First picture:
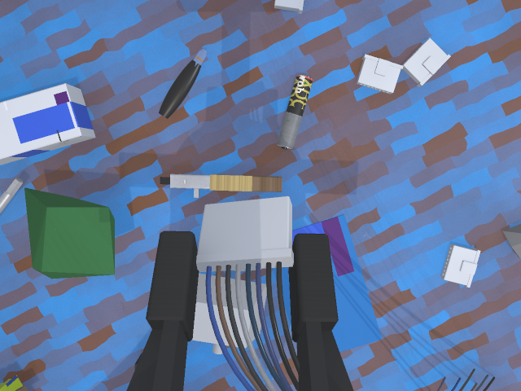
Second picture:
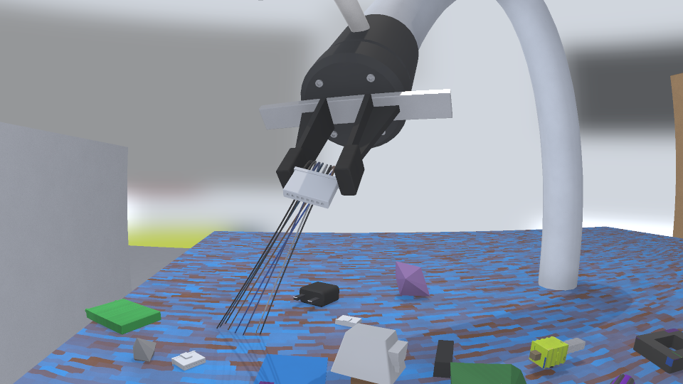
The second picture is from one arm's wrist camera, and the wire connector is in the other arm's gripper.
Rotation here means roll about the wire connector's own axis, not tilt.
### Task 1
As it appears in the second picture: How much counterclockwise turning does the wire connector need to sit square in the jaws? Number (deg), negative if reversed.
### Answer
+16.7
